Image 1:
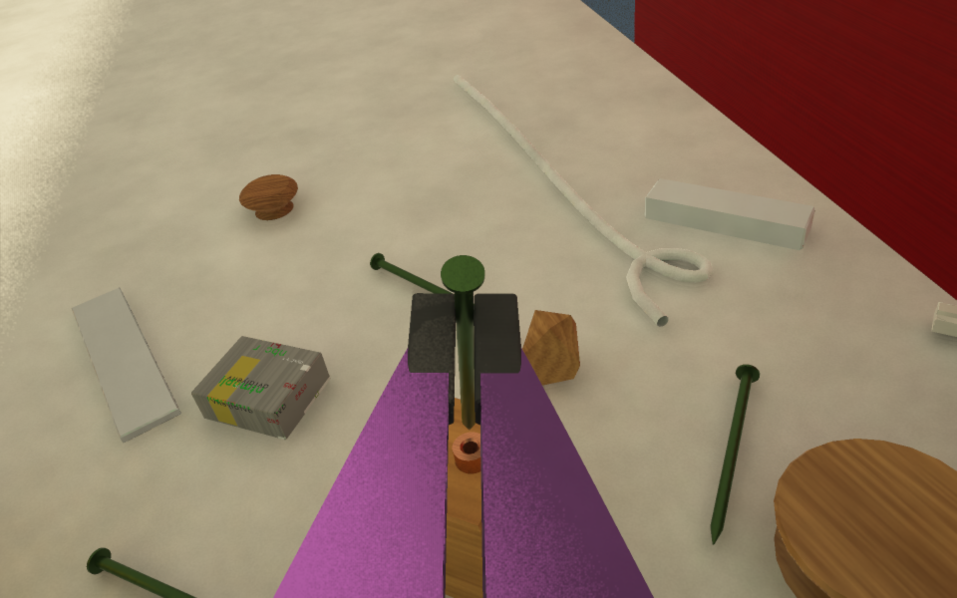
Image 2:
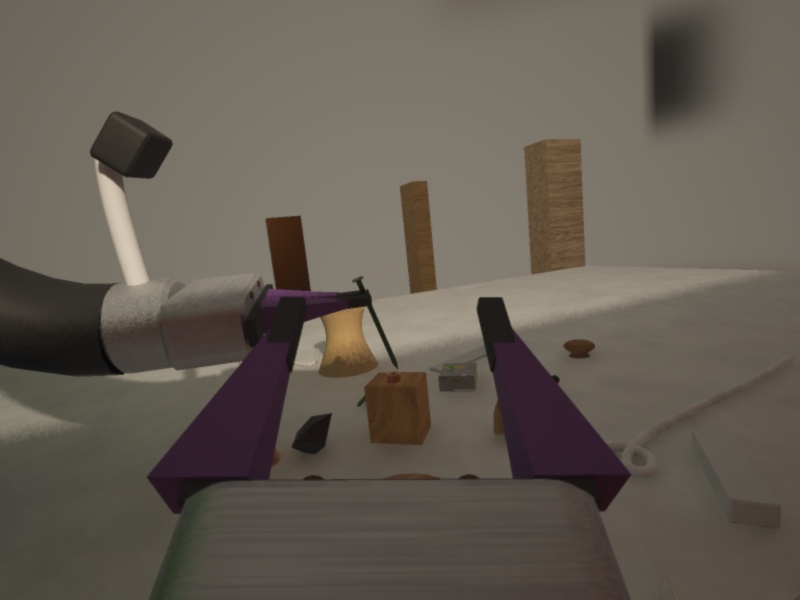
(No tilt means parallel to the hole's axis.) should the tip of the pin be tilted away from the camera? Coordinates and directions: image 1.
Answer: no
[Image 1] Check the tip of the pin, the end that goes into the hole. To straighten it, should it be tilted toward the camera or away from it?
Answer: Toward the camera
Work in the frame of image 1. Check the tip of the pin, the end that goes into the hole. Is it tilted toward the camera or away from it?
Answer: Away from it
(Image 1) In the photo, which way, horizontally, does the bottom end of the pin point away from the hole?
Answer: Left
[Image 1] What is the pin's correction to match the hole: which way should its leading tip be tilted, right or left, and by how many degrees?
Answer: Right, 3 degrees
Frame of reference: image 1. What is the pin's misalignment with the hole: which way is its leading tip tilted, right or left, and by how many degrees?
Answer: Left, 3 degrees
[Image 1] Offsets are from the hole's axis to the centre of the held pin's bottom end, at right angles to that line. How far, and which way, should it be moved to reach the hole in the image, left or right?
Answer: 0.8 mm left
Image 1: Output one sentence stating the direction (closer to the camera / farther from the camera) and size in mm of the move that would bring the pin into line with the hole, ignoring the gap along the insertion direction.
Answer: Move it 3.9 mm closer to the camera.
